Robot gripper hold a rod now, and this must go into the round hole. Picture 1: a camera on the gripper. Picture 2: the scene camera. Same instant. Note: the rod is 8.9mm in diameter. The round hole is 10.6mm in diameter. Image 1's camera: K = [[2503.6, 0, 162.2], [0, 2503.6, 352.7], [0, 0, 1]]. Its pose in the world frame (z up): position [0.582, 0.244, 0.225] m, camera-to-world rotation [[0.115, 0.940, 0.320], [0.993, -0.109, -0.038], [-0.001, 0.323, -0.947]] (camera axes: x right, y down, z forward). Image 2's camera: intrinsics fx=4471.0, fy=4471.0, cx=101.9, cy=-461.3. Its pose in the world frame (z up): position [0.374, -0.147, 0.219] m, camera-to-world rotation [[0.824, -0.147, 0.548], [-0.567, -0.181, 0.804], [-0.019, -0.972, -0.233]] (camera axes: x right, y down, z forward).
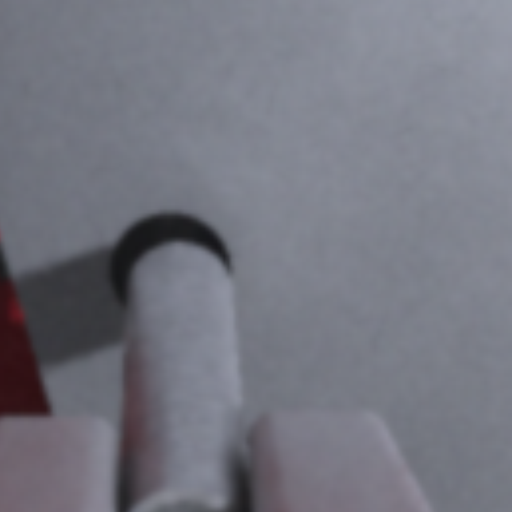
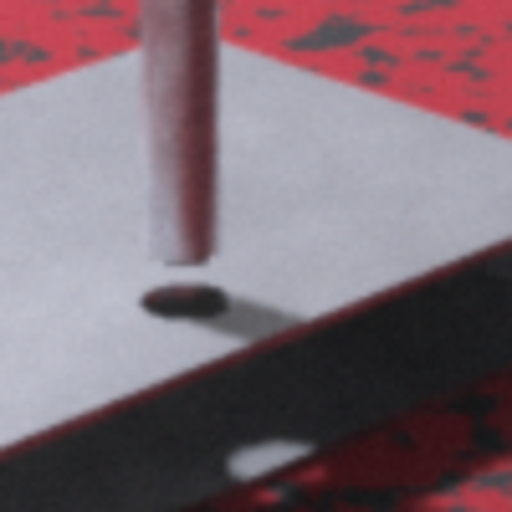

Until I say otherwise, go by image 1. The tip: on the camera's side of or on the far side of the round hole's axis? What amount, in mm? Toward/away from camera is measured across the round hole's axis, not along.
0 mm
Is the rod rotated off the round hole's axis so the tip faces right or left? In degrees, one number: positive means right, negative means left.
-0.1
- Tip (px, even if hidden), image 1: x=179, y=290
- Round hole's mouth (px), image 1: x=170, y=271
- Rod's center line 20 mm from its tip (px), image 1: x=180, y=368
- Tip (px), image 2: x=183, y=254
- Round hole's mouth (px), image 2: x=186, y=301
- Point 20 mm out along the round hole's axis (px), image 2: x=183, y=134
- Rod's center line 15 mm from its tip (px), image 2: x=181, y=128
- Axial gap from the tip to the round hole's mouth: 5 mm
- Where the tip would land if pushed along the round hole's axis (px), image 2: x=183, y=299
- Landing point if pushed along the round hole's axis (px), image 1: x=178, y=272
